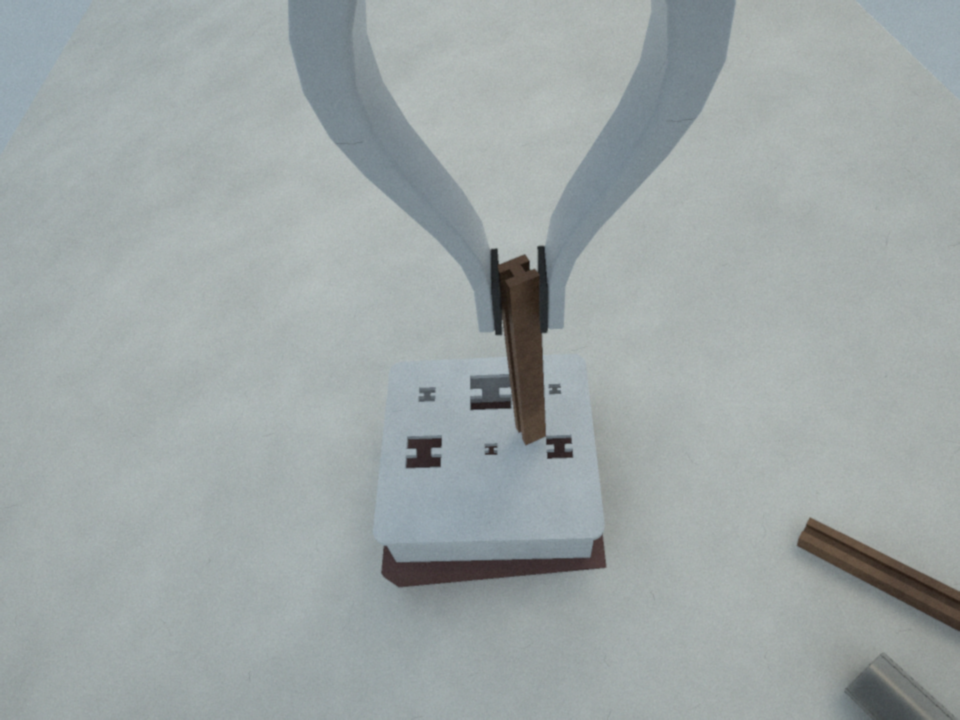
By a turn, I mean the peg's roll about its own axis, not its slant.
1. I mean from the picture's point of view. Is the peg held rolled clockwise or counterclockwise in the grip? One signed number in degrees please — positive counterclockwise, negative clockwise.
24
